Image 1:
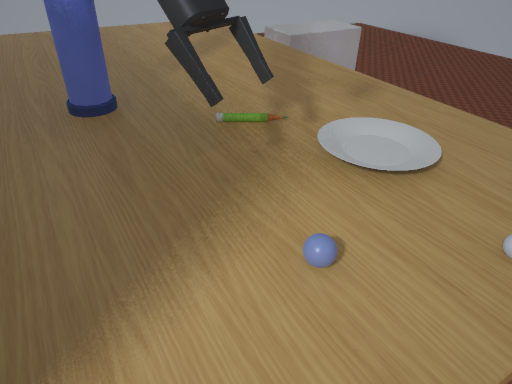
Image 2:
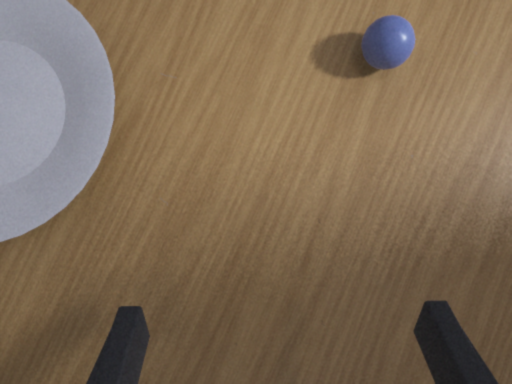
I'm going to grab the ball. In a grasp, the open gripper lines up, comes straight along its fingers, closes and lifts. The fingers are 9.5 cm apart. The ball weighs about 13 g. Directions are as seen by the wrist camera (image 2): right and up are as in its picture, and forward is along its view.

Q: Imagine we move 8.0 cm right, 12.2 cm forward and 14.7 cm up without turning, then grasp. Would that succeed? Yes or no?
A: Yes
